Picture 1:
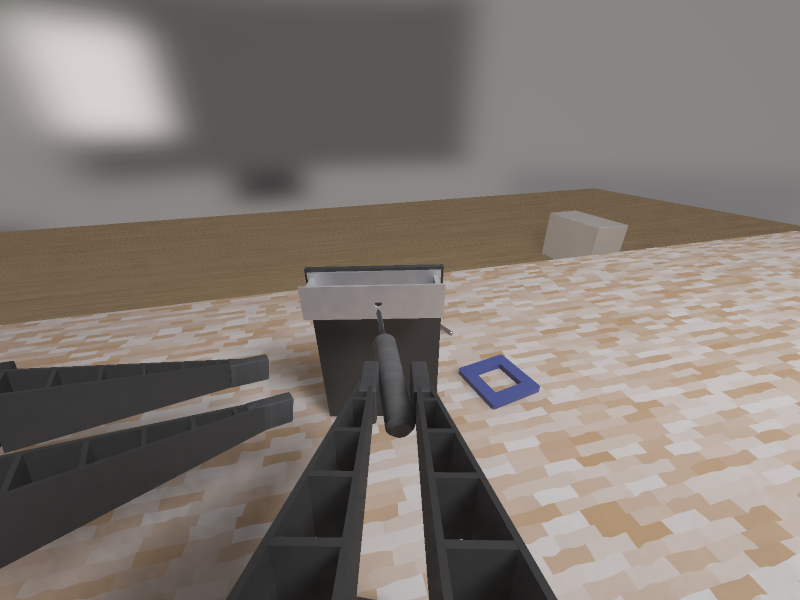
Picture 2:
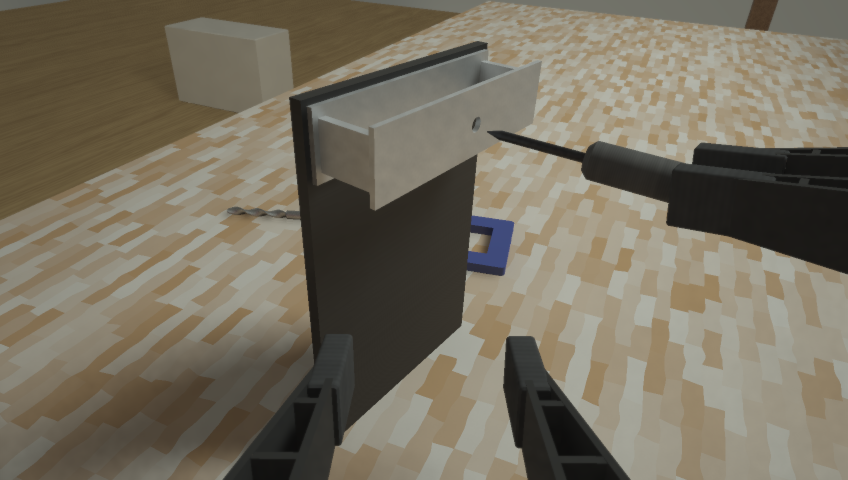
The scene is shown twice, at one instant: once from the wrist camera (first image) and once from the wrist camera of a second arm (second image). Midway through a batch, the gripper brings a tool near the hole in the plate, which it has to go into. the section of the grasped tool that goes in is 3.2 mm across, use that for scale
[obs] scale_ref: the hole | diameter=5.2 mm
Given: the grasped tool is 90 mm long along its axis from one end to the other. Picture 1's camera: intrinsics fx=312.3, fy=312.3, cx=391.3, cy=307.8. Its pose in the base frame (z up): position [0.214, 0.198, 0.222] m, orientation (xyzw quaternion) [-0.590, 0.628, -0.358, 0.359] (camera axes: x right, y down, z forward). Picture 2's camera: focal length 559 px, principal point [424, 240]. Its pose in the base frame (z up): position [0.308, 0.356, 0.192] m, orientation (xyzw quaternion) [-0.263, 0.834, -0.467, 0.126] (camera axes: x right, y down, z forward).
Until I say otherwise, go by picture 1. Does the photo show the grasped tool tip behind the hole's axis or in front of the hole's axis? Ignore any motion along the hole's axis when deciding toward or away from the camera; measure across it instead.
behind
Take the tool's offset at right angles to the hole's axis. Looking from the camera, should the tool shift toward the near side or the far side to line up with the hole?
Near side
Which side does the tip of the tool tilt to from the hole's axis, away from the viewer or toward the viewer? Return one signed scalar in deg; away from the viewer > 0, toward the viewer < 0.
-1
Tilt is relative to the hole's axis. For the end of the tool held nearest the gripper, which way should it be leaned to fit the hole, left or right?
left
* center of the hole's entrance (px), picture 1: [378, 304]
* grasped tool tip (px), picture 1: [377, 309]
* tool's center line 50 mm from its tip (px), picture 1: [388, 362]
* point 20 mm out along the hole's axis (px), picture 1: [376, 320]
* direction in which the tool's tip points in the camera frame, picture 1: [-0.14, -0.52, 0.84]
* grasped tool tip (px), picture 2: [487, 131]
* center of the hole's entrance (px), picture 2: [476, 124]
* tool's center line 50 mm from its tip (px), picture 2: [645, 174]
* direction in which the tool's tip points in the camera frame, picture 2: [-0.87, -0.32, 0.37]
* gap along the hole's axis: 0.42 cm
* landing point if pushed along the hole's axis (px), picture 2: [476, 128]
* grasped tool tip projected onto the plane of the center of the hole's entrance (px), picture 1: [378, 305]
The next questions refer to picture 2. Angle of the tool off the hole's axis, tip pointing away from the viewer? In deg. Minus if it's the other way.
-9
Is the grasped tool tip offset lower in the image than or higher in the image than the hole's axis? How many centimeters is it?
lower, 0.12 cm
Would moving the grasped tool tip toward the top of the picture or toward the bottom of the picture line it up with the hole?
up
